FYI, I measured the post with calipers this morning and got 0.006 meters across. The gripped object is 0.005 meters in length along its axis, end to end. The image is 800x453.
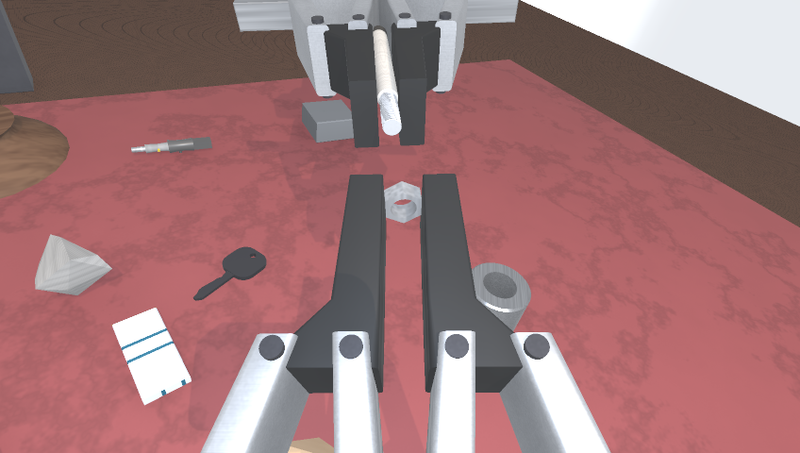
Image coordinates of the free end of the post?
[392, 127]
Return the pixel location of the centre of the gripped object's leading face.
[401, 195]
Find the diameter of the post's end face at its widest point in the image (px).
19 px
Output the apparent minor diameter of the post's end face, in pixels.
16 px
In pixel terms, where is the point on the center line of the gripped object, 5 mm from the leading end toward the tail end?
[403, 208]
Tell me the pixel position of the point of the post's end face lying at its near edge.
[390, 119]
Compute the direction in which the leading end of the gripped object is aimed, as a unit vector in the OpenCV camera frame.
[-0.09, -0.73, 0.68]
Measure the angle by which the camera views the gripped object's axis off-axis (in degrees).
43°
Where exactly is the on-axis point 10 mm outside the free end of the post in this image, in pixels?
[395, 146]
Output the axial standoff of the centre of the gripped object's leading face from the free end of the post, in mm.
24.4 mm
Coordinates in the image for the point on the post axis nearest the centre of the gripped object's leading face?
[399, 177]
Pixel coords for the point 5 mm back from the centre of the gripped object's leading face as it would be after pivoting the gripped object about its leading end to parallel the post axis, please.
[403, 208]
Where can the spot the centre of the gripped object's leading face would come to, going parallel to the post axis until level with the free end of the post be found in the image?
[394, 145]
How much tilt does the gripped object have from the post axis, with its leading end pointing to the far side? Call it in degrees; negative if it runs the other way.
-3
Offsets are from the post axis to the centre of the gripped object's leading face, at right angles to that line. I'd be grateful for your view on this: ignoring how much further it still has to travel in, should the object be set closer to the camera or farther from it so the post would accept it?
closer
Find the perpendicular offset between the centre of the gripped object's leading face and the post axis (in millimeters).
6.4 mm
